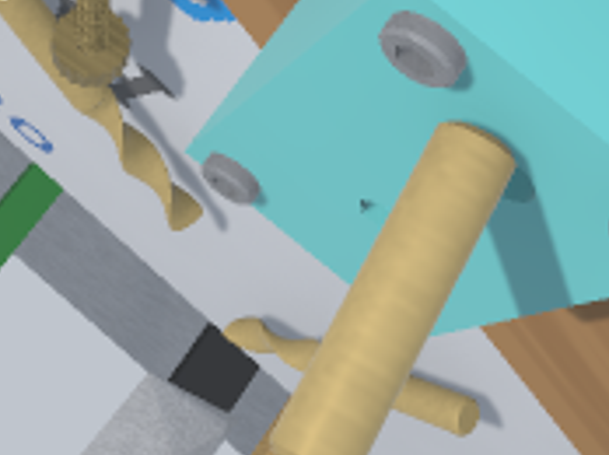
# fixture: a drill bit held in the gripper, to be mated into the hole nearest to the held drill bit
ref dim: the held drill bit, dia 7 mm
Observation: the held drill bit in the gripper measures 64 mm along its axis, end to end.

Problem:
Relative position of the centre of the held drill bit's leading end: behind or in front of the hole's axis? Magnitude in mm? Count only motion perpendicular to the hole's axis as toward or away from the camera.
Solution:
in front, 5.6 mm

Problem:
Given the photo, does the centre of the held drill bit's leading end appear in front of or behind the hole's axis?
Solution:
in front

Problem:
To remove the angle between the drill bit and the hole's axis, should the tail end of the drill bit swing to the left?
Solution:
yes

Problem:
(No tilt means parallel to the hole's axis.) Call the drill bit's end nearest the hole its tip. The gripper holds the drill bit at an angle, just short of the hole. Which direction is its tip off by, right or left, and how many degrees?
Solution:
Left, 5 degrees

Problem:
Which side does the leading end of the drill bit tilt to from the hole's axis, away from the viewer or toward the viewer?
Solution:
toward

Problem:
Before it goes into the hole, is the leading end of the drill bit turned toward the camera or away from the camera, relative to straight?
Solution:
toward
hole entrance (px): [494, 172]
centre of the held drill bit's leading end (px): [480, 138]
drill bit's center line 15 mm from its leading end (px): [392, 305]
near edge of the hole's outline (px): [505, 155]
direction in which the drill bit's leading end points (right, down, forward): [0.50, -0.82, 0.28]
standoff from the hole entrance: 0.7 mm
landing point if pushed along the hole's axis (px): [484, 131]
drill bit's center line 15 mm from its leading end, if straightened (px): [381, 289]
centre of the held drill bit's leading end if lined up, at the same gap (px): [489, 178]
